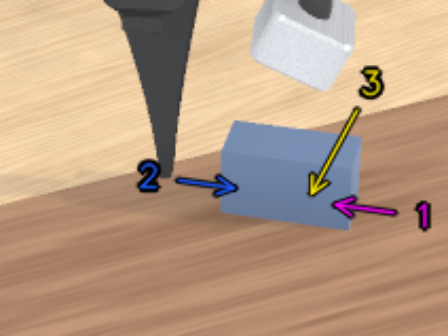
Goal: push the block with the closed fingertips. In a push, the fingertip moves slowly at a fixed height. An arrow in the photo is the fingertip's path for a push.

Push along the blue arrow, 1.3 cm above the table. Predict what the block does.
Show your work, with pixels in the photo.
The push goes from [178, 180] to [233, 188].
In the photo, it goes mostly right.
The center of mass is at [290, 174]. Projected to the push's height, it's at [290, 179].
The push's line passes below the center of mass.
Pushing right, below the center of mass, turns it counterclockwise.
Answer: It slides, and turns counterclockwise by about 5° (seen from above).
